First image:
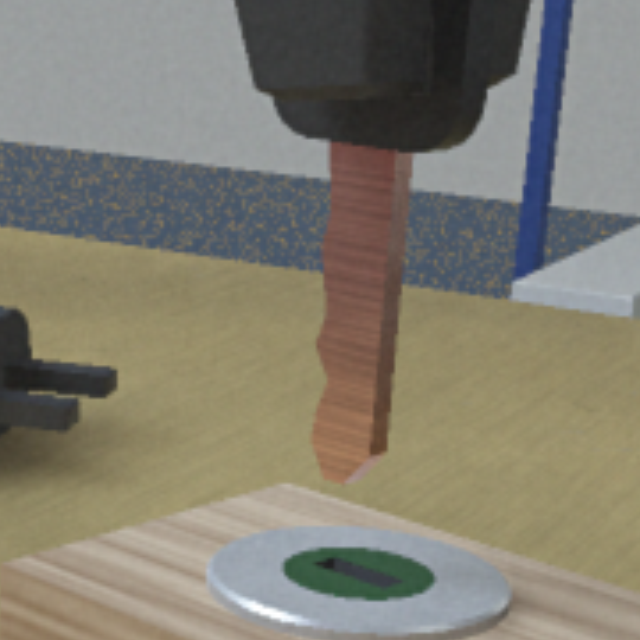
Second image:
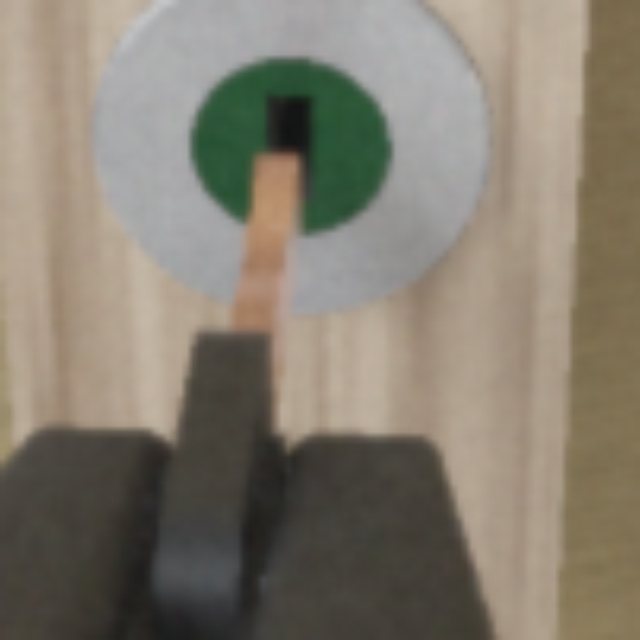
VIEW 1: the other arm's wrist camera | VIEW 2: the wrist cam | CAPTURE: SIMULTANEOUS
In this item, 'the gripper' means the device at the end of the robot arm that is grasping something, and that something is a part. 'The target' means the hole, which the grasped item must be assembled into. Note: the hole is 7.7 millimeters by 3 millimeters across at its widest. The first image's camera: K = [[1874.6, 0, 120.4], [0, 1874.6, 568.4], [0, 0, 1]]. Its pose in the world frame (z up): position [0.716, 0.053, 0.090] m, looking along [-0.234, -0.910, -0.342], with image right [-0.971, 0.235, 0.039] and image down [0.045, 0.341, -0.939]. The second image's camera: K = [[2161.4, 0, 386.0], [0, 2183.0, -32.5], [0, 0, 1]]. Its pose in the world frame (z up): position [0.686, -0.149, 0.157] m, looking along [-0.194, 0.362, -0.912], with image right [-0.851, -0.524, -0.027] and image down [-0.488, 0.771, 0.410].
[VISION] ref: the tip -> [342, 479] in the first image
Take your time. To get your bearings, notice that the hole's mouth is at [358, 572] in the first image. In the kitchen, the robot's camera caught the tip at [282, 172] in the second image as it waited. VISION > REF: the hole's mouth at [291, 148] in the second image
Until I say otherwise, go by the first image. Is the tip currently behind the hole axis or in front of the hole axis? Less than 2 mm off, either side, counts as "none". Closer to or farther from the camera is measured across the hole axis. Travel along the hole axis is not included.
none
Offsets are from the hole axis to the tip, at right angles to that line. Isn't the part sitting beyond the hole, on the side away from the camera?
Yes
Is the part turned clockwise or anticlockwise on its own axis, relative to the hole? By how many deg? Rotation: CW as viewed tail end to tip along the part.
0.0°
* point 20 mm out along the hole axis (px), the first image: [378, 343]
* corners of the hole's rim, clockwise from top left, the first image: [312, 564], [334, 557], [405, 581], [383, 589]
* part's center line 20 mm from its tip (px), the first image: [361, 243]
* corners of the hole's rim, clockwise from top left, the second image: [266, 93], [313, 94], [314, 201], [268, 200]
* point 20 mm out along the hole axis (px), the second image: [266, 324]
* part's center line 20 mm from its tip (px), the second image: [254, 365]
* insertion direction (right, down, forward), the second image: [0.03, -0.41, 0.91]
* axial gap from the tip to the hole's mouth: 8 mm
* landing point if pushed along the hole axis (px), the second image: [290, 112]
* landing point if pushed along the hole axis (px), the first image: [334, 564]
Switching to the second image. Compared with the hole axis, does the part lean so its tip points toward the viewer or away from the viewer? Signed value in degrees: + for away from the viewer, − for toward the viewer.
0.0
